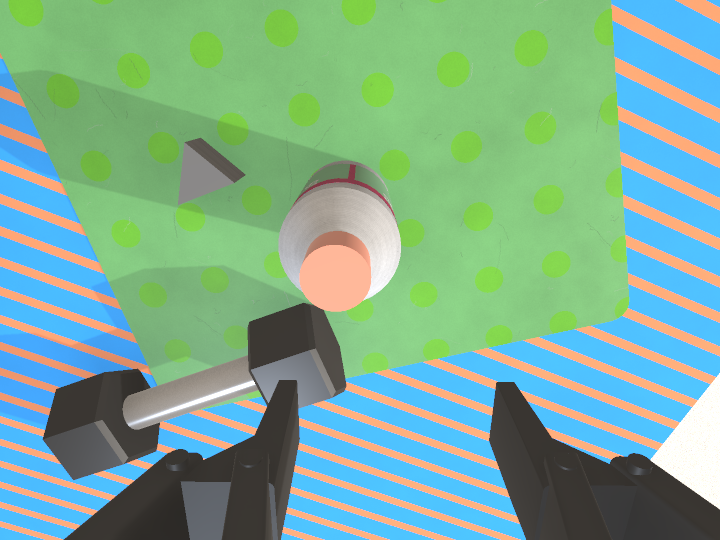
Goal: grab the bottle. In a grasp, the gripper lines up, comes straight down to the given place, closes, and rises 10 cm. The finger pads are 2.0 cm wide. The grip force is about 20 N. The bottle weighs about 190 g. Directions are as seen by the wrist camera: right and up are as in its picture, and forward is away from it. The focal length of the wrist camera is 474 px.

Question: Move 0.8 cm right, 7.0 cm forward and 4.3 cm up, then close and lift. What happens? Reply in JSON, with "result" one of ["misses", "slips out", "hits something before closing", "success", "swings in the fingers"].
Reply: {"result": "hits something before closing"}

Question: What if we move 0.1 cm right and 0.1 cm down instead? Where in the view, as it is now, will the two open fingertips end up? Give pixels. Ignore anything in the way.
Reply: (302, 412) and (496, 414)

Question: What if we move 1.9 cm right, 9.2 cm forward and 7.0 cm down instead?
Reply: (363, 501) and (477, 502)

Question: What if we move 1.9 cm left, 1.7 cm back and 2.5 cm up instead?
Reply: (209, 328) and (432, 330)

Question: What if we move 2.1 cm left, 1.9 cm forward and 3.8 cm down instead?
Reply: (241, 511) and (410, 513)

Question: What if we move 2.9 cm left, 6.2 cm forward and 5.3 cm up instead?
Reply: (246, 237) and (378, 238)

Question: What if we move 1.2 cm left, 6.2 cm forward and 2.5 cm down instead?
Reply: (289, 426) and (421, 427)

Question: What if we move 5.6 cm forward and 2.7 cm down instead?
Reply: (316, 437) and (453, 438)

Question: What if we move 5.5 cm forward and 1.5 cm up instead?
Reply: (316, 331) and (453, 332)
